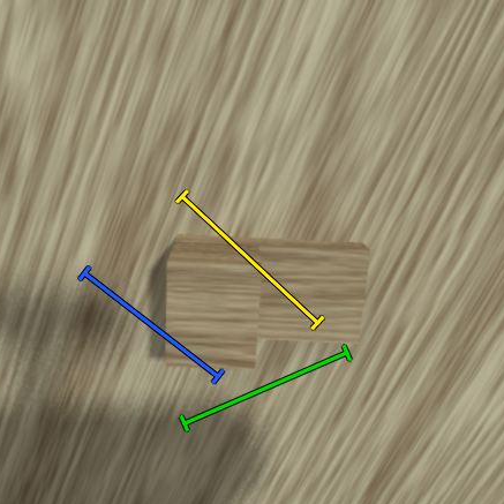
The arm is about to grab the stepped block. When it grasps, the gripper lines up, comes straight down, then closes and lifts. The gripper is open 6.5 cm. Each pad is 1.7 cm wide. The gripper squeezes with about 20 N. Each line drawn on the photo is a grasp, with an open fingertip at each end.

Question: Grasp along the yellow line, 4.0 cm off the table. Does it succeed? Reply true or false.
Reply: false
